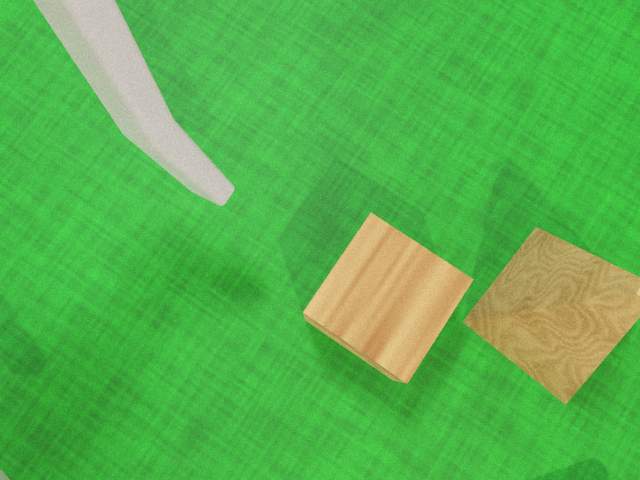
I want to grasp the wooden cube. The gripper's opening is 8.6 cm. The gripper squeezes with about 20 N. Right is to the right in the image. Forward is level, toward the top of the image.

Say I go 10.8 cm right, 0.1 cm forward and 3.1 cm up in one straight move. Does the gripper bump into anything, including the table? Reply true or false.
false
